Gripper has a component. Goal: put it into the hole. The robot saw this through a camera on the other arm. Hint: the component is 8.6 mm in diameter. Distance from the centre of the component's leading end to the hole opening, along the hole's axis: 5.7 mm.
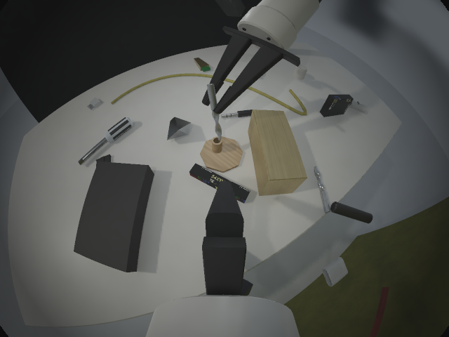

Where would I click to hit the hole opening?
[217, 140]
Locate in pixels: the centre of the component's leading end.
[219, 138]
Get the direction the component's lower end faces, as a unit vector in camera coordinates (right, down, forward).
[0.15, 0.82, 0.56]
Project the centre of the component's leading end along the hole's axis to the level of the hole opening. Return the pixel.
[219, 141]
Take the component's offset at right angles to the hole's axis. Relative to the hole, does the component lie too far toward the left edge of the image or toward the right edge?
It lies too far toward the right edge.
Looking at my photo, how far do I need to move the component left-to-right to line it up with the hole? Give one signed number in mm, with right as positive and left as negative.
-3.7 mm
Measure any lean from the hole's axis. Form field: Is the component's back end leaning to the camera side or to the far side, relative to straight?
The back end leans 27° to the far side.
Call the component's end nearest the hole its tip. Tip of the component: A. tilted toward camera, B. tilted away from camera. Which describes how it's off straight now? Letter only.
A
